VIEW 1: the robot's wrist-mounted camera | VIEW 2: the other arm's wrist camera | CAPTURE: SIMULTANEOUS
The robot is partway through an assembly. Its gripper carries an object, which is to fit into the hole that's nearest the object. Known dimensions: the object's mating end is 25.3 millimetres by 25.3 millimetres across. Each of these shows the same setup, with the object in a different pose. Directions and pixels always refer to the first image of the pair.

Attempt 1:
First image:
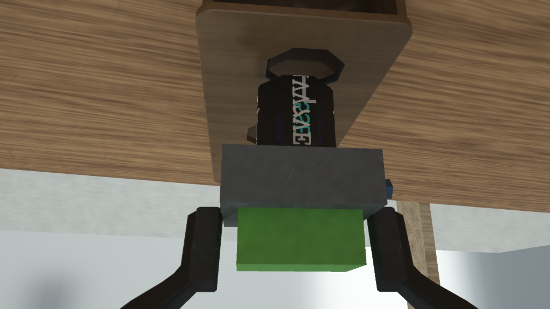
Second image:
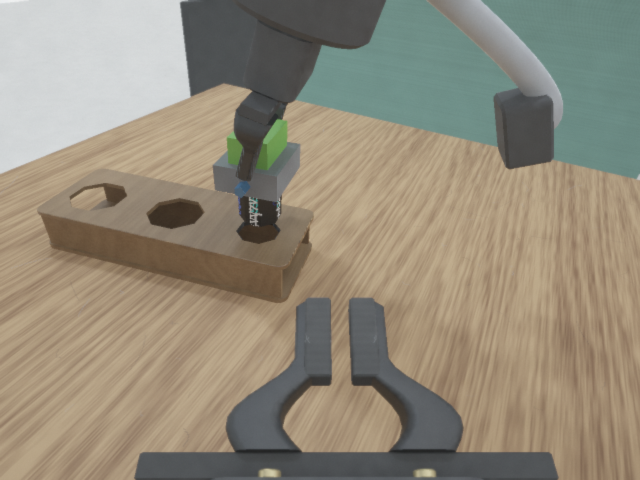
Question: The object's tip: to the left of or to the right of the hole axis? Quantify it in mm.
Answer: 3.8 mm left

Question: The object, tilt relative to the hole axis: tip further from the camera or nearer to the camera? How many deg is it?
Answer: 0°

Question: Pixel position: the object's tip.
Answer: (293, 93)

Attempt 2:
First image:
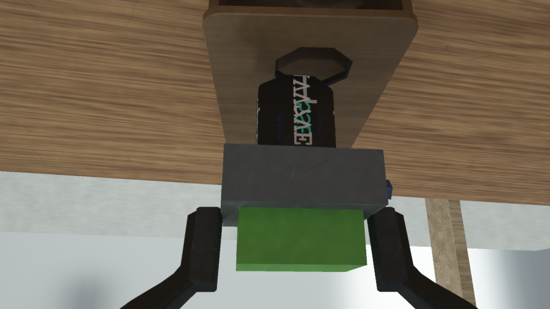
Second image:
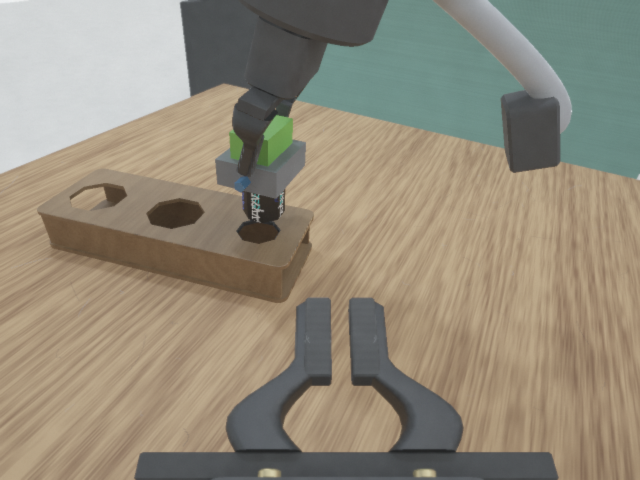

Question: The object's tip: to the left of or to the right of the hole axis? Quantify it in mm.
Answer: 6.9 mm left

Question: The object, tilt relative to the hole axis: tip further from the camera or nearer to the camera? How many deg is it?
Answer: 0°

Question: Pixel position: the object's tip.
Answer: (293, 93)
